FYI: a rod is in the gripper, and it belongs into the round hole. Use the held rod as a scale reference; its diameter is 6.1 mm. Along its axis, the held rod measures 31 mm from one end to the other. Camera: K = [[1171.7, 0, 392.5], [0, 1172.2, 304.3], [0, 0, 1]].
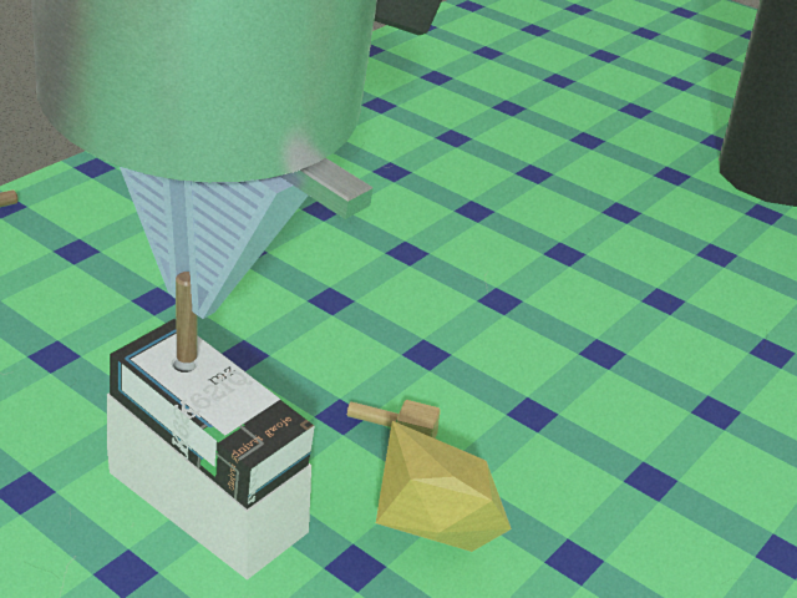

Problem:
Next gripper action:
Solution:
Tilt the rod's rear end 2° to the right, pivoting on its leading end. Shift the rod 0.6 mm to the left. Then push it straight in.
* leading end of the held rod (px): (186, 357)
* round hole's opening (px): (184, 363)
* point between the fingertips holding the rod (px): (191, 302)
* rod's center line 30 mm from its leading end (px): (186, 280)
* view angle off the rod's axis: 45°
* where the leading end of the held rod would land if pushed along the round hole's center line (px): (186, 364)
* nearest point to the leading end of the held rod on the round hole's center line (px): (184, 357)
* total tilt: 2°
